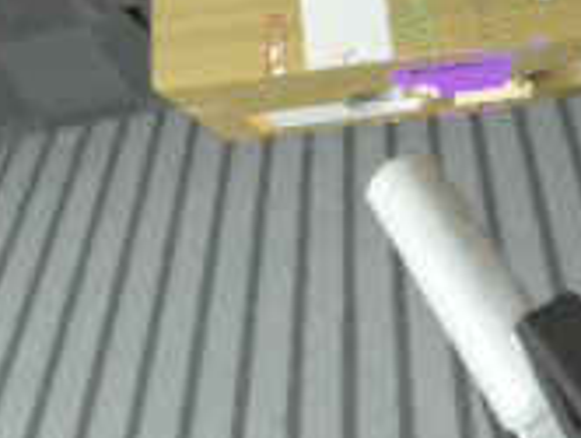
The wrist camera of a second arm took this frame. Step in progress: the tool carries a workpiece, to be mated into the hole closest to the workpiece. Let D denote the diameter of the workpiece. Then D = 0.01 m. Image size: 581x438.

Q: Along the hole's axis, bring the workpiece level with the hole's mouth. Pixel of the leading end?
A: [389, 95]

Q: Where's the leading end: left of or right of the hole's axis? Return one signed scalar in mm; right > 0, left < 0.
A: -0.4

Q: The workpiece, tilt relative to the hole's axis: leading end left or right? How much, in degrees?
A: left, 23°

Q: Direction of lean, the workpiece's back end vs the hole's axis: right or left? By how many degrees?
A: right, 23°

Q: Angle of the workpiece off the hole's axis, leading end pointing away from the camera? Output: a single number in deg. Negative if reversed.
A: 22

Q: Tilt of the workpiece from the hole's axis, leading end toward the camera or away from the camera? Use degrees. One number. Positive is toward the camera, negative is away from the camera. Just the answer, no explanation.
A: -22

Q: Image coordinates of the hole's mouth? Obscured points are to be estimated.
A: [392, 98]

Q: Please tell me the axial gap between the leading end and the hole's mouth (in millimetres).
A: 10.0 mm

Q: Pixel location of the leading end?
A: [397, 171]

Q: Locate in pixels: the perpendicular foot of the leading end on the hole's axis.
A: [400, 173]

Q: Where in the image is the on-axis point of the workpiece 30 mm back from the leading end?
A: [533, 383]
